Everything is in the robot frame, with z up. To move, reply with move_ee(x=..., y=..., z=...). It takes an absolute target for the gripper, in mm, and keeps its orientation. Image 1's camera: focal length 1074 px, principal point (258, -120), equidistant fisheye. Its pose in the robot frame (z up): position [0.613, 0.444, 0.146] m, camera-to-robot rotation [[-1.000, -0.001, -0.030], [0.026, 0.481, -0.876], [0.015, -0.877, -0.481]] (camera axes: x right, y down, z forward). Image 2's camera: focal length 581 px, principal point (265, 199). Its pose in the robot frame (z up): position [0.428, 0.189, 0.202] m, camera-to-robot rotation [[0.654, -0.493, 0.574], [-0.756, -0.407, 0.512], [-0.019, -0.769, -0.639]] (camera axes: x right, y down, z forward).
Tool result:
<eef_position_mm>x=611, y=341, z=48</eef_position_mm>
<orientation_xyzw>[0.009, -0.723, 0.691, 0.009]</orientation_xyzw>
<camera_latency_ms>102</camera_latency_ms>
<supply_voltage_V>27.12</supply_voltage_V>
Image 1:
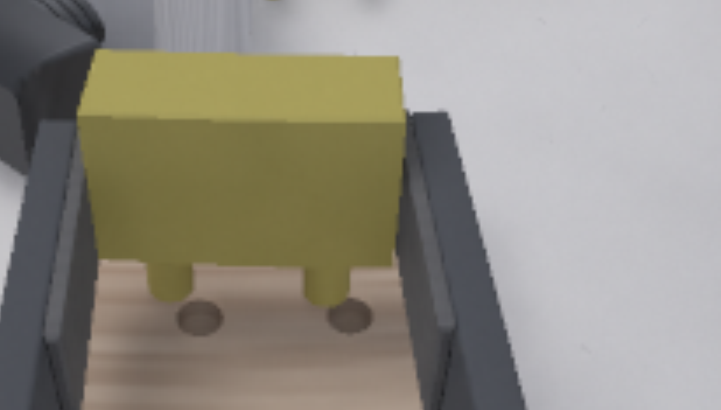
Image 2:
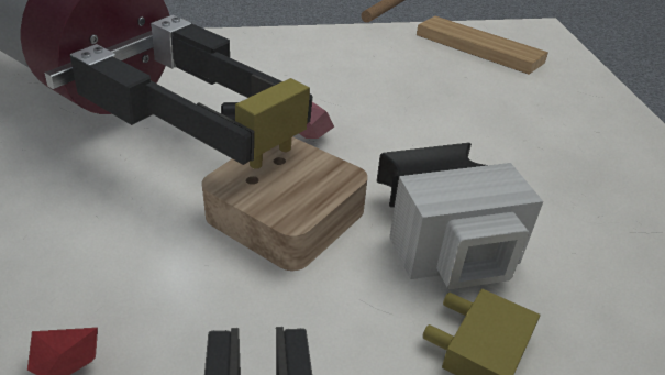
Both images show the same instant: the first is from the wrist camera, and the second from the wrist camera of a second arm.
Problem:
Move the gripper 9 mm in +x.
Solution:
move_ee(x=620, y=341, z=48)
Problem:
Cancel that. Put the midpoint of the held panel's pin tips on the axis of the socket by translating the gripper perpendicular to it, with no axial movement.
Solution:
move_ee(x=607, y=341, z=48)
